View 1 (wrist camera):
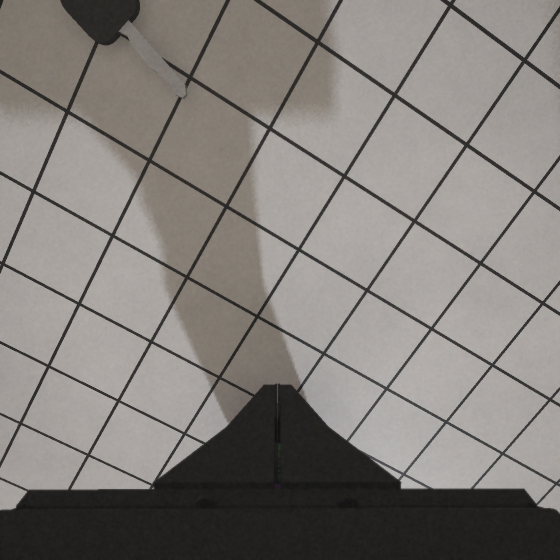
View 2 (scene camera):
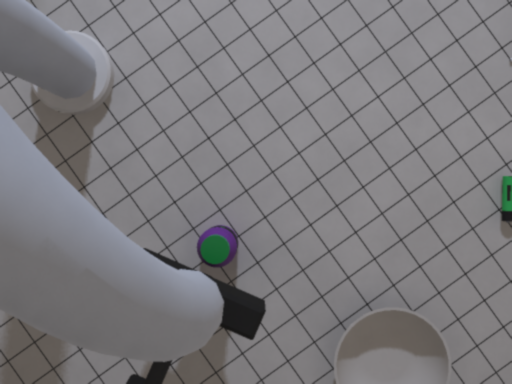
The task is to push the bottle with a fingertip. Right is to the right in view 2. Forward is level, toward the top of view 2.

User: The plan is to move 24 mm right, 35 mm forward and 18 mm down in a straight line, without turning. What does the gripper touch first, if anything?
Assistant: The bottle
